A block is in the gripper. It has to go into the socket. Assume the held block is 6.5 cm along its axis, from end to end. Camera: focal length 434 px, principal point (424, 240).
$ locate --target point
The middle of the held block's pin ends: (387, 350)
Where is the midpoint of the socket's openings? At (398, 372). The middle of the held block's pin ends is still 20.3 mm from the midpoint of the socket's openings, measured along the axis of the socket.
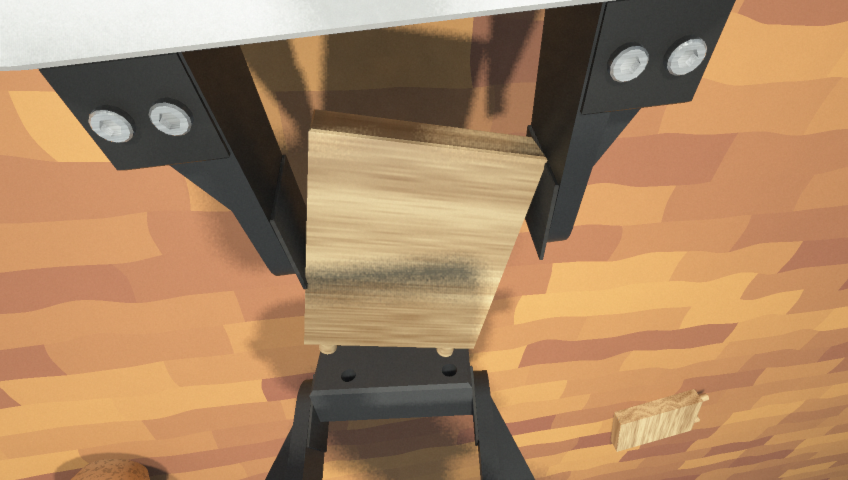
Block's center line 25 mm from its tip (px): (400, 285)
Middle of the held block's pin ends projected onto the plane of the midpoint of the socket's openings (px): (397, 392)
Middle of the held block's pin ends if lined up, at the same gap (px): (389, 329)
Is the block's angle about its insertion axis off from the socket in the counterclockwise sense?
Yes.
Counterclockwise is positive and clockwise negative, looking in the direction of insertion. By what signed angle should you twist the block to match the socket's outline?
-7°
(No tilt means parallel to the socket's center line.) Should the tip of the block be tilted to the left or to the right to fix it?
The tip should be tilted to the right.
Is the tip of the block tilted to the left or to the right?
The tip is tilted to the left.
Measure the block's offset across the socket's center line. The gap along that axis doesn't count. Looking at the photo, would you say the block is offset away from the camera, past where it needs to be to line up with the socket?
No
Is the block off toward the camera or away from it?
toward
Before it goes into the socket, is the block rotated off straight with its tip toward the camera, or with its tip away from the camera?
It's rotated with its tip away from the camera.
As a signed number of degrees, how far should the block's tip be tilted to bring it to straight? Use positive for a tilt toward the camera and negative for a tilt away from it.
+4°
